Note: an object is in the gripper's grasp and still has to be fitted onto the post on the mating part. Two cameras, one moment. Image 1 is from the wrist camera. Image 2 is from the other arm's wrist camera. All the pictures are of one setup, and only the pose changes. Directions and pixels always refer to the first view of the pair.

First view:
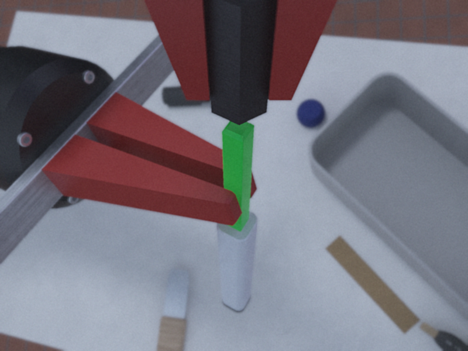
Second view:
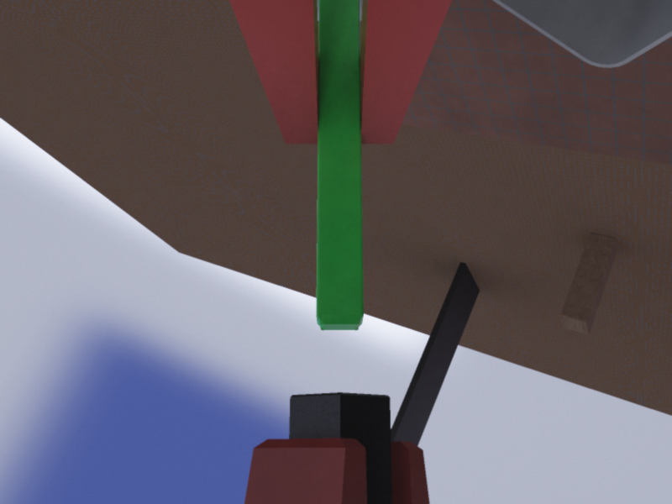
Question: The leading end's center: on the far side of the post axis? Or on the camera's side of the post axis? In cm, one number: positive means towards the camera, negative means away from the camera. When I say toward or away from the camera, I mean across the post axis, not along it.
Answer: 0.0

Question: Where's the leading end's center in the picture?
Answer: (238, 101)

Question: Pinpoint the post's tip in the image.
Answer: (238, 126)

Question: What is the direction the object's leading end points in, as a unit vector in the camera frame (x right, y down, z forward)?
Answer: [0.00, 0.53, 0.85]

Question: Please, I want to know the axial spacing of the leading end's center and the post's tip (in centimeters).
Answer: 0.9 cm

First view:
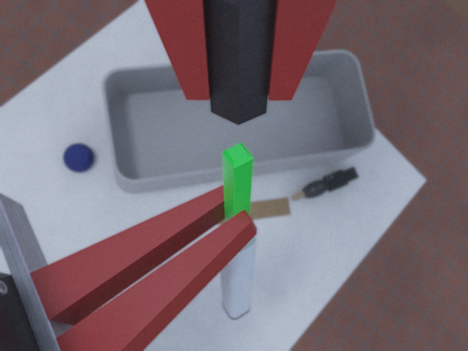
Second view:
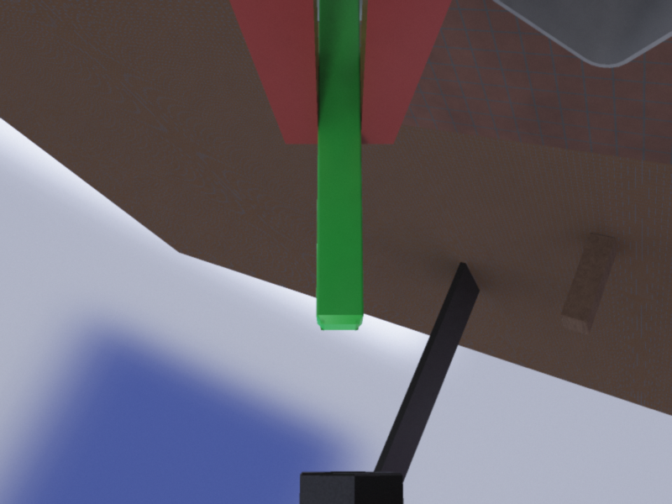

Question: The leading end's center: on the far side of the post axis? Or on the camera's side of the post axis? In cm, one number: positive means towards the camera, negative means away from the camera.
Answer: -0.2

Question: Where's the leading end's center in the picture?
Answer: (238, 101)

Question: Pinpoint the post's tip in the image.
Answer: (237, 152)

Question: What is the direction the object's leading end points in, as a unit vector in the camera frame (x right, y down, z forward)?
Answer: [0.00, 0.53, 0.85]

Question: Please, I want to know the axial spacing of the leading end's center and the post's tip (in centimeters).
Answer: 1.9 cm

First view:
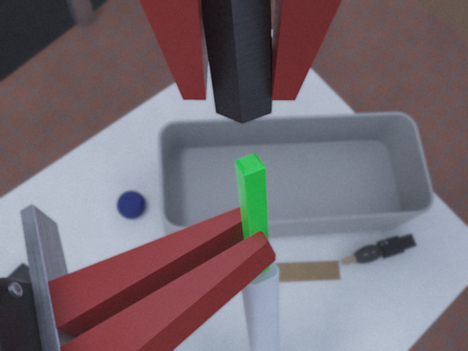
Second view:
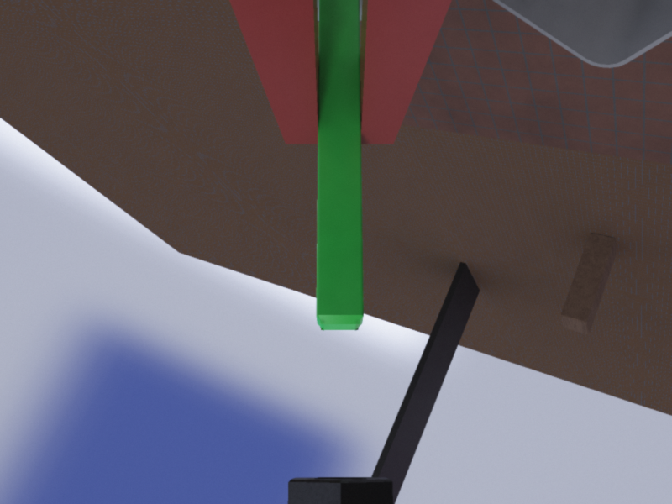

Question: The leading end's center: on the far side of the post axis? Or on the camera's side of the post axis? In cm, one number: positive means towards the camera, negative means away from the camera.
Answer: 0.0

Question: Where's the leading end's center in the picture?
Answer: (244, 103)

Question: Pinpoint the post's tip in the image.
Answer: (249, 161)

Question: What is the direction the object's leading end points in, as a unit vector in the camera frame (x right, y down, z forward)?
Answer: [0.08, 0.67, 0.74]

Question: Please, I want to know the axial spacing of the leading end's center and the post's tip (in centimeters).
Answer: 2.0 cm

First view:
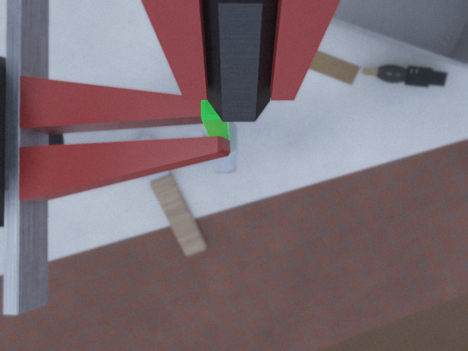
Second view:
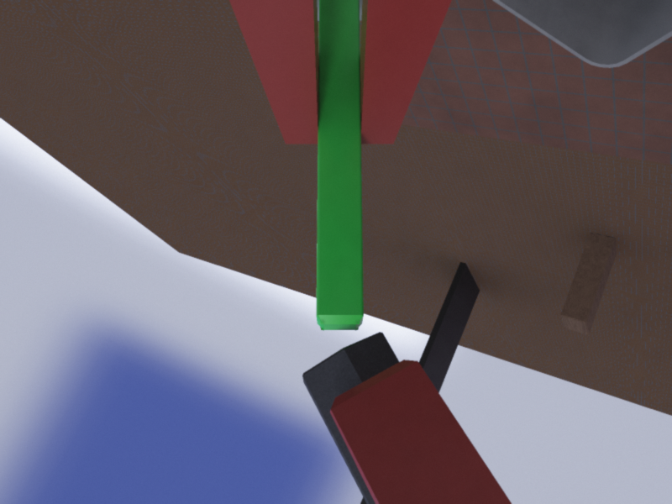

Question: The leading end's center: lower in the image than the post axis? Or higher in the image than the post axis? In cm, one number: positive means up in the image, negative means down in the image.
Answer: 0.0

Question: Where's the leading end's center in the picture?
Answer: (238, 101)

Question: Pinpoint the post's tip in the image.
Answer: (214, 105)

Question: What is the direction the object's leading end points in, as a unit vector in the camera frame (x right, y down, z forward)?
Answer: [0.00, 0.53, 0.85]

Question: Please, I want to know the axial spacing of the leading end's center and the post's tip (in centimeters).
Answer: 0.3 cm
